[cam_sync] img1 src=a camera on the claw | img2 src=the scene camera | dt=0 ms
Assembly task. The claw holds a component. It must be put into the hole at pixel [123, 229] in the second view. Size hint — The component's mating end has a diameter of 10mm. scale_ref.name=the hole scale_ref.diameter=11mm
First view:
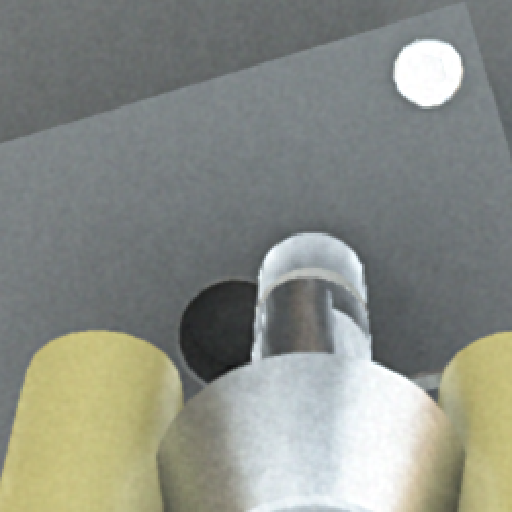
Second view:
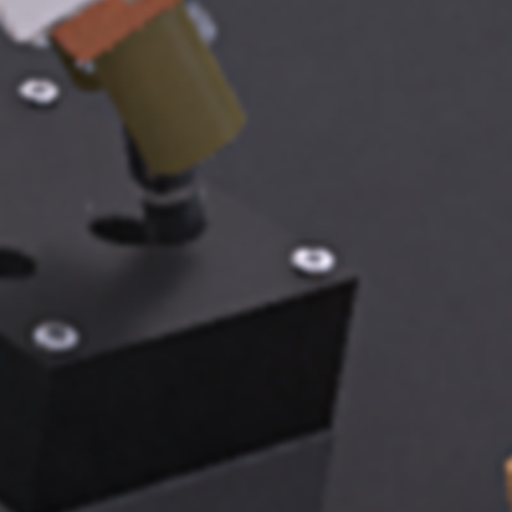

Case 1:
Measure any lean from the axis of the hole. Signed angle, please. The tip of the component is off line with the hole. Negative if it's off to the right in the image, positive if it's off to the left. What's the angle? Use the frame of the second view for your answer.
-15°

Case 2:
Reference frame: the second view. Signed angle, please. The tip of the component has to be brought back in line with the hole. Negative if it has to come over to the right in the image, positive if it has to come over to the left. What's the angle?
15°

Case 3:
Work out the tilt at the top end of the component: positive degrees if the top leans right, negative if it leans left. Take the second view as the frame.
-15°

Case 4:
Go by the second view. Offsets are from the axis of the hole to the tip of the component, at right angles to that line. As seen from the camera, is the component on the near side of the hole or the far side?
near

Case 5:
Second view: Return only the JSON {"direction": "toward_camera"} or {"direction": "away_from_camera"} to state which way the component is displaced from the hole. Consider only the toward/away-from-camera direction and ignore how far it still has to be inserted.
{"direction": "toward_camera"}

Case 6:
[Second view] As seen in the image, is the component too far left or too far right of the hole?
Too far right

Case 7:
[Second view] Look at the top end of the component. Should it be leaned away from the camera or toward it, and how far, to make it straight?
Away from the camera, 7 degrees

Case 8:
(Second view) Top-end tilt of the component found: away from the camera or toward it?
The top end is tilted 7° toward the camera.
